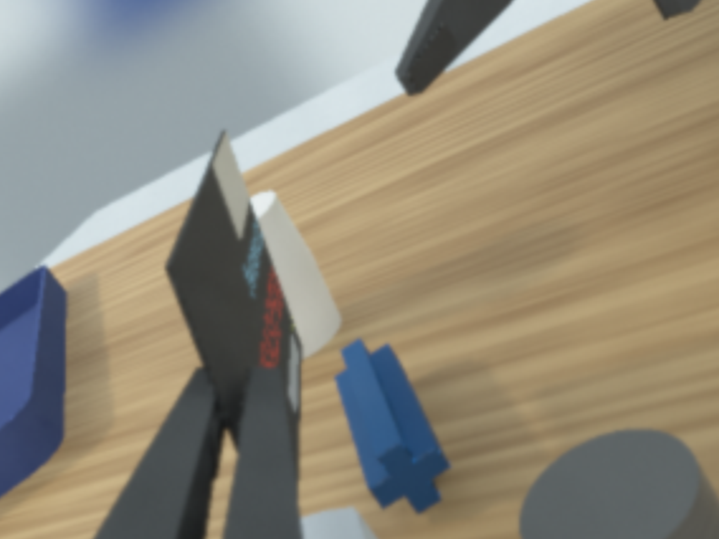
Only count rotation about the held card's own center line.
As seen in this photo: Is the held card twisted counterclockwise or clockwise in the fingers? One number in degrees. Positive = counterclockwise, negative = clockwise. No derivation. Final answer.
+18.0
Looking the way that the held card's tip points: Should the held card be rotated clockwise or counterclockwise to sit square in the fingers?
clockwise
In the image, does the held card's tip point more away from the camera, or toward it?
away
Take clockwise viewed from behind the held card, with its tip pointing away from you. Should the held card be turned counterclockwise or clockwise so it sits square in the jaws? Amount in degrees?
18.0 degrees clockwise
